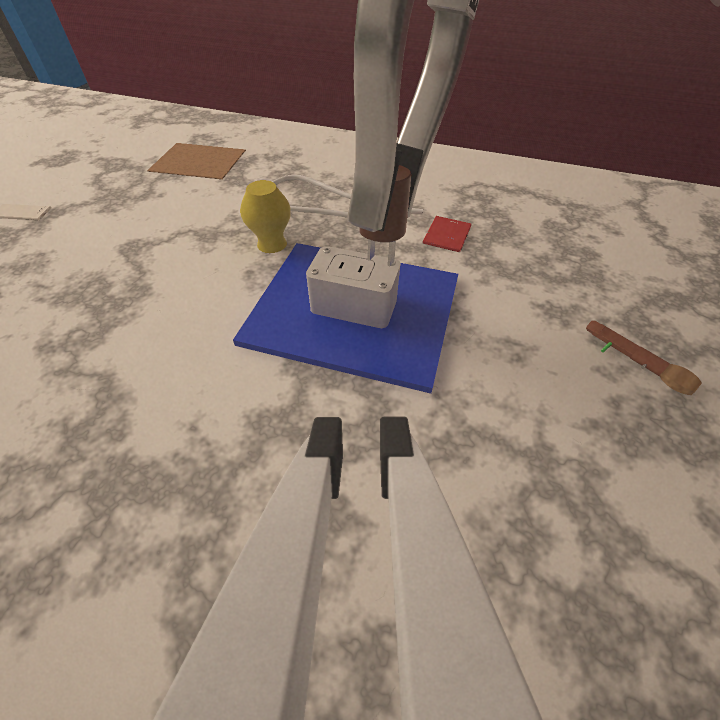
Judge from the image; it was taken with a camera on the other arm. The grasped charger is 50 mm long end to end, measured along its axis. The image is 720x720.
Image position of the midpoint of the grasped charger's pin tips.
[380, 261]

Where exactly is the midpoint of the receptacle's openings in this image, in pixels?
[350, 267]

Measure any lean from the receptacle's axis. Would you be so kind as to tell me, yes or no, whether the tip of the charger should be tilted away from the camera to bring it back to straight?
Yes

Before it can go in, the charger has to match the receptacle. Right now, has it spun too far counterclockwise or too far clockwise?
clockwise

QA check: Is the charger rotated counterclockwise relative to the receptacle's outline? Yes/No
No

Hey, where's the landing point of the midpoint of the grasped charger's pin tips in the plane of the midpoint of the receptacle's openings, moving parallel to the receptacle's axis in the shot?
[379, 284]

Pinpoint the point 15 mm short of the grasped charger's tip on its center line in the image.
[382, 237]

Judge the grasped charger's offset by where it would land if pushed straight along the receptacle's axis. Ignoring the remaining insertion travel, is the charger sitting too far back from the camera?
No.

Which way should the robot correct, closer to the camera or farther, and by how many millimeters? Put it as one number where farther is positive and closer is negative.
+16.2 mm

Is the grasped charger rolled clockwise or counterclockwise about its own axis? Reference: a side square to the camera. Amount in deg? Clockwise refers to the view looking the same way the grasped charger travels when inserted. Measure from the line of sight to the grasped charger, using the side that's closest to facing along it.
clockwise, 23.5°

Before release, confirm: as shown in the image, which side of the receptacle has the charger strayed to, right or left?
Right

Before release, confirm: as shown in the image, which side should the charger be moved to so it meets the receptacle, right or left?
Left

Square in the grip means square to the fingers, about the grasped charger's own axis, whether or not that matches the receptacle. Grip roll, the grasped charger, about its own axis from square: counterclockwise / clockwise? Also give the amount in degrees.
counterclockwise, 0.2°

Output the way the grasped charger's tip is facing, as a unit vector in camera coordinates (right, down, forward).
[-0.01, 0.70, 0.71]
